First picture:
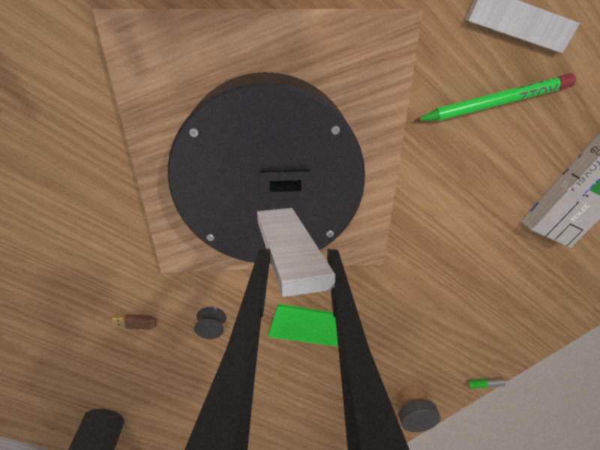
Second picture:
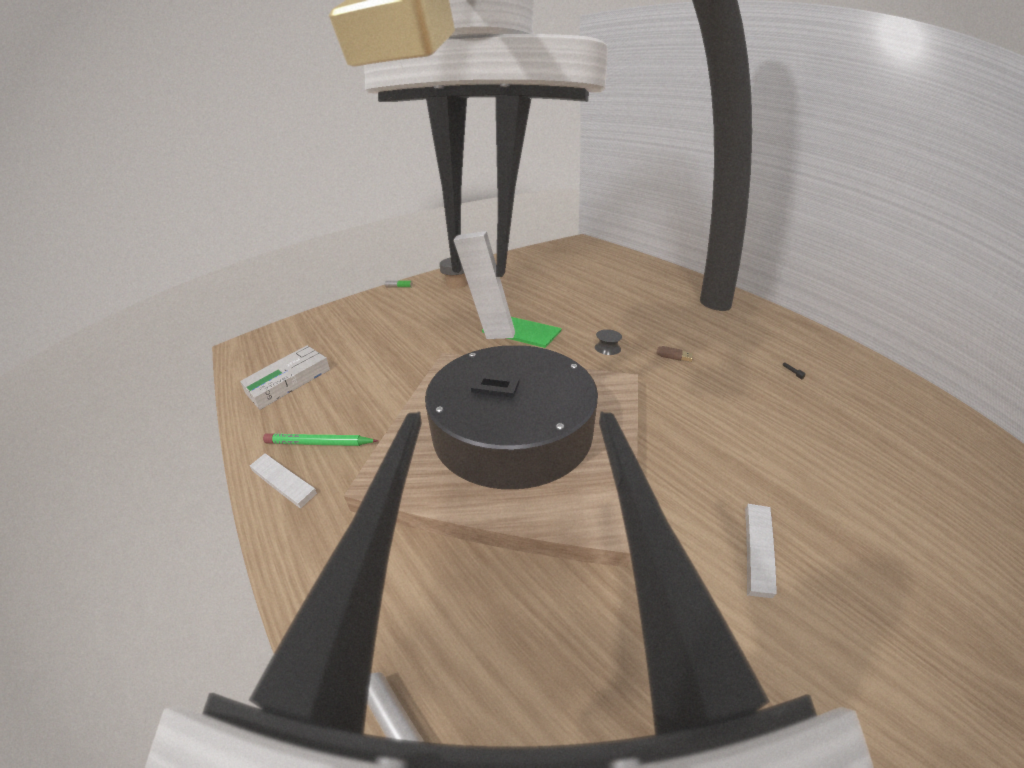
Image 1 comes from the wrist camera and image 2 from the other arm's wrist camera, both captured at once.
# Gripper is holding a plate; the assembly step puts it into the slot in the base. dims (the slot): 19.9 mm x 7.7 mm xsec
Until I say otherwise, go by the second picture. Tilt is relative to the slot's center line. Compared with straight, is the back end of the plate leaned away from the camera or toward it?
Toward the camera
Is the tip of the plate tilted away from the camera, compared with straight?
Yes
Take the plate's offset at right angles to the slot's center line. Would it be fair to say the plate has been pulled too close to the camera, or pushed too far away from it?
pulled
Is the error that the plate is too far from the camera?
No
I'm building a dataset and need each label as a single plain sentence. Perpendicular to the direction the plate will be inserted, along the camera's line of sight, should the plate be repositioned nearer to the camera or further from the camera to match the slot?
It should be repositioned further from the camera.
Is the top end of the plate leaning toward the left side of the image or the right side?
Left side
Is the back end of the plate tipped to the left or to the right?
left
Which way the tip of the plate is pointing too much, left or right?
It points too much to the right.
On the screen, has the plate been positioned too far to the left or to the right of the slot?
It has been positioned too far to the right.
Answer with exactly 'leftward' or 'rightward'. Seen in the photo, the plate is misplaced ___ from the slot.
rightward
